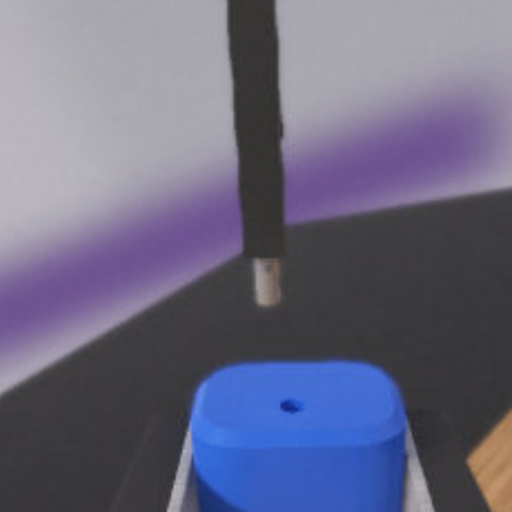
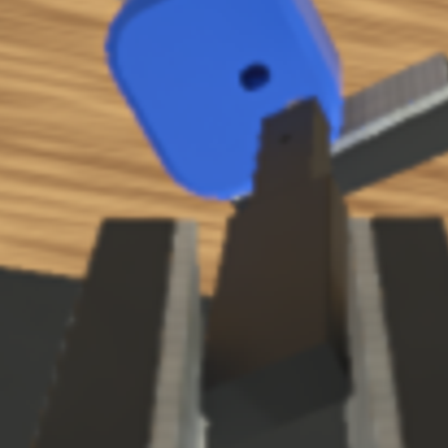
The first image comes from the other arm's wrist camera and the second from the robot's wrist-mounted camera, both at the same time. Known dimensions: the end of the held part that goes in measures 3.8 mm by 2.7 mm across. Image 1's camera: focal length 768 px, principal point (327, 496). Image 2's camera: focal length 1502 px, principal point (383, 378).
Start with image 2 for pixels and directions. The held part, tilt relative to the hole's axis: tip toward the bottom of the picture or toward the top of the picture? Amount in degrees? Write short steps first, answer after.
Tip at (297, 109)
50 mm back along its center line: (284, 269)
If it were straight, that would be at (284, 261)
The difference has a component of 7.8 px toward the bottom of the picture
At about 10.2 px/mm, that's 7.8 / 10.2 = 0.8 mm
Its back end leans asin(0.8 / 50) = 1° that way, so its tip points toward the top of the picture
Answer: Up, 1°
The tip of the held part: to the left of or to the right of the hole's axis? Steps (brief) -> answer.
Tip at (297, 109), hole at (254, 77)
Gap along the axis ≈ 16.3 mm
Pushed straight in, it lands at (300, 75)
Its miss has a component of 46.7 px right
Scale that way ≈ 7.65 px/mm
Offset = 46.7 / 7.65 = 6.1 mm
Answer: Right
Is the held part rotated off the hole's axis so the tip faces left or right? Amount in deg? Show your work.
Tip at (297, 109)
50 mm back along its center line: (284, 269)
If it were straight, that would be at (284, 261)
The difference has a component of 0.6 px left
At about 10.95 px/mm, that's 0.6 / 10.95 = 0.1 mm
Its back end leans asin(0.1 / 50) = 0° that way
Answer: 0°
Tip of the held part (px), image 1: (268, 300)
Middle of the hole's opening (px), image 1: (292, 405)
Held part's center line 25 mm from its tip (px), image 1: (255, 59)
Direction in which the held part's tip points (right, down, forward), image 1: [0.02, 0.85, 0.52]
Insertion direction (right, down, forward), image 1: [0.00, 0.85, 0.52]
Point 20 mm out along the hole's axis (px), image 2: (245, 120)
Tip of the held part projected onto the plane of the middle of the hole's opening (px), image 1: (274, 423)
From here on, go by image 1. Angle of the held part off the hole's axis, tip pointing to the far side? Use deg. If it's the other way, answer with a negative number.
0
